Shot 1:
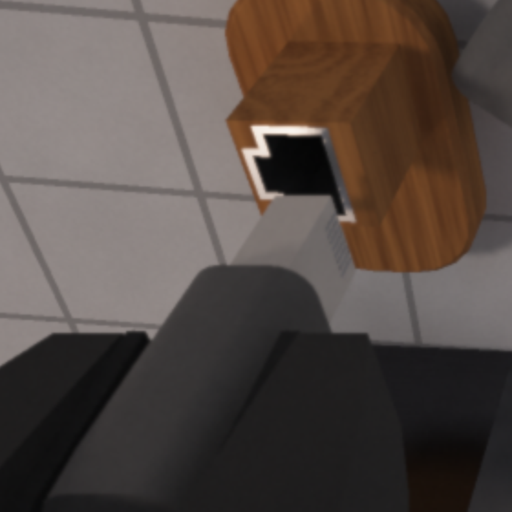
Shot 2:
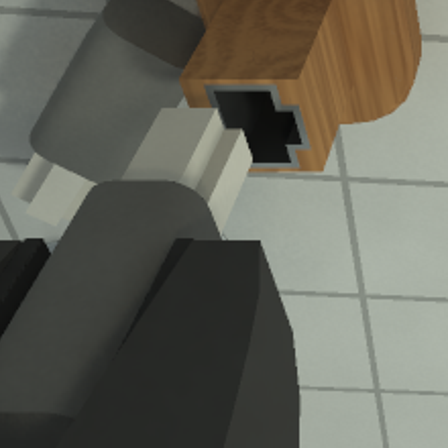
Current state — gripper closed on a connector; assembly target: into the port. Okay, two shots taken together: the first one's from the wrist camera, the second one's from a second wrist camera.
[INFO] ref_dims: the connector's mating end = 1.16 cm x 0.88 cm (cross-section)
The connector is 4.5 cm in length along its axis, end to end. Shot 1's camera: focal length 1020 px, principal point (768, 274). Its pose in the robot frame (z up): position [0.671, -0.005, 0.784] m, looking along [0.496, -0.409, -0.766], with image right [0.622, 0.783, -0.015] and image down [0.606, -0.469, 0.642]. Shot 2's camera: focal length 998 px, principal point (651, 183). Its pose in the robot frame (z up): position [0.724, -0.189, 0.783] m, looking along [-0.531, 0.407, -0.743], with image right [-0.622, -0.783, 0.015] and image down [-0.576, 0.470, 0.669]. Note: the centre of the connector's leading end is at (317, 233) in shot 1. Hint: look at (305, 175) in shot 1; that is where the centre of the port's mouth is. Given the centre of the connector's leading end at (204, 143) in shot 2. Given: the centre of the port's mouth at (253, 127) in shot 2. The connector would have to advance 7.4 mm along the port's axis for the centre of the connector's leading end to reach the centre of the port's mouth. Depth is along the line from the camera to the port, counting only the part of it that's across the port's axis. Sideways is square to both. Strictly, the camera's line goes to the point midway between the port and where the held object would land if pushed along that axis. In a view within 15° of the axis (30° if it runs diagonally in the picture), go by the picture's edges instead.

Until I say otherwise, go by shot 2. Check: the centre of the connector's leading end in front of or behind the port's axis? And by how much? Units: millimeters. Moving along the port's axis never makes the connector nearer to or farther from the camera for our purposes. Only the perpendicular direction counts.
1.1 mm in front
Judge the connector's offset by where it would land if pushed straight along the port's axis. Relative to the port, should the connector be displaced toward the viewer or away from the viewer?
Away from the viewer
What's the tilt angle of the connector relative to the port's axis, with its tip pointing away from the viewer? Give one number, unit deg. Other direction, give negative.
0
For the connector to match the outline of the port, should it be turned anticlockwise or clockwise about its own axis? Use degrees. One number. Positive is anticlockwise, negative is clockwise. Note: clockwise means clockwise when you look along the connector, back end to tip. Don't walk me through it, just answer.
-1
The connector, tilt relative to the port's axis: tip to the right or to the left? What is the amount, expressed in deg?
0°
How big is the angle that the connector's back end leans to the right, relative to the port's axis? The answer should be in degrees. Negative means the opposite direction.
0
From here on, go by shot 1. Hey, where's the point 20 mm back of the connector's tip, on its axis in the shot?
(251, 347)
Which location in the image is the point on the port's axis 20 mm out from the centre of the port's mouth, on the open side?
(240, 278)
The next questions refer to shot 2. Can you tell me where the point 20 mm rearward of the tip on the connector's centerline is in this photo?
(146, 259)
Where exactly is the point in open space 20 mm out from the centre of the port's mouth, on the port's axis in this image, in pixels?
(205, 233)
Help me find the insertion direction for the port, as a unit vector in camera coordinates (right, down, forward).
[-0.02, -0.67, 0.74]
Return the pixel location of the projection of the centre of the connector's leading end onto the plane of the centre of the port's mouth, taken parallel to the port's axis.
(222, 107)
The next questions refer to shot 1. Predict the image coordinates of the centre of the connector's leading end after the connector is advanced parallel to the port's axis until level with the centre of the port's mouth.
(338, 197)
